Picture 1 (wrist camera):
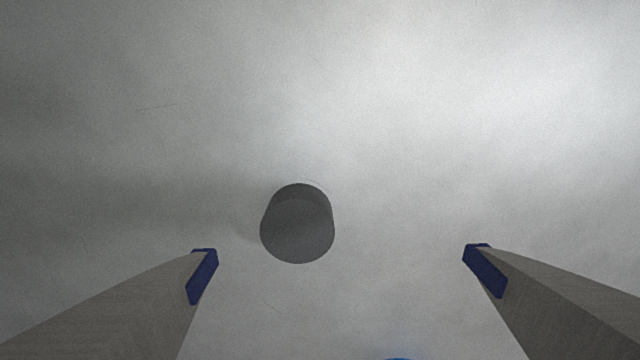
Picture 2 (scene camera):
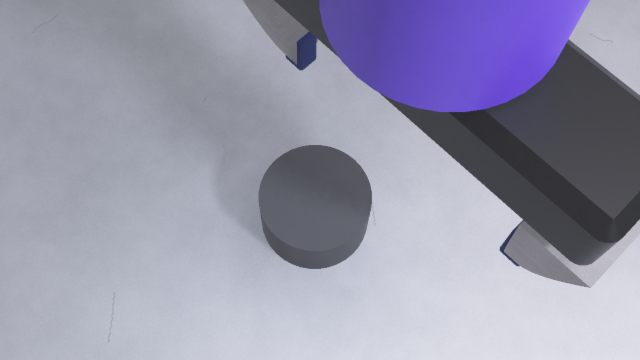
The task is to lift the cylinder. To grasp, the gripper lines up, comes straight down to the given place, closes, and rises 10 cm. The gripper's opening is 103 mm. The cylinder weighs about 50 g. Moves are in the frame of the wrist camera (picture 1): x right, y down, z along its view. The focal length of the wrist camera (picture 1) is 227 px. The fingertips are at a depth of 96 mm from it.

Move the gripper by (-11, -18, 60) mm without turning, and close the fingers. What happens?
It slips out as the fingers close.

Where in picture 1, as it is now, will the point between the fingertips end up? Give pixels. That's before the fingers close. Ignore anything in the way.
(317, 199)

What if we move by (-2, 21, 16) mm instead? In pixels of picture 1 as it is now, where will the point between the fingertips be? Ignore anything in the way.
(335, 287)

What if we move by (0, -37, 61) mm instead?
(333, 171)
